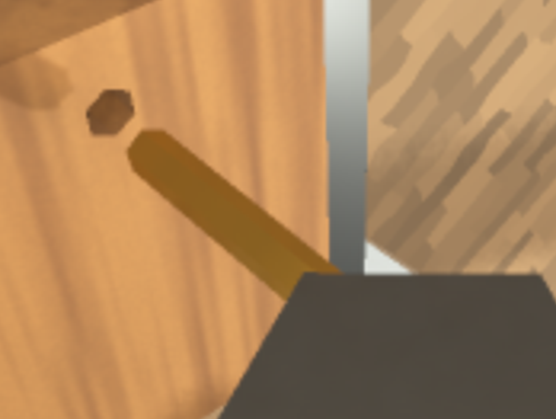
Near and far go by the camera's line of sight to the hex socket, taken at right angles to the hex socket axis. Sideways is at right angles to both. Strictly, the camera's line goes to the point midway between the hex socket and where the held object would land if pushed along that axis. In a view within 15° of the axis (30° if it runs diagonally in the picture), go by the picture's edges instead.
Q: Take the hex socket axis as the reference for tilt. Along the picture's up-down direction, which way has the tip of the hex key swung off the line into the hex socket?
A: Downward

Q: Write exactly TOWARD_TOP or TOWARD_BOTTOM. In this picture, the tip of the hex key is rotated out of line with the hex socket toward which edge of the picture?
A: TOWARD_BOTTOM

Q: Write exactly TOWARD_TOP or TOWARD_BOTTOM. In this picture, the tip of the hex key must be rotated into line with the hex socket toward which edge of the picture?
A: TOWARD_TOP

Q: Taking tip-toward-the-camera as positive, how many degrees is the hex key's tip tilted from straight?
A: -4 degrees
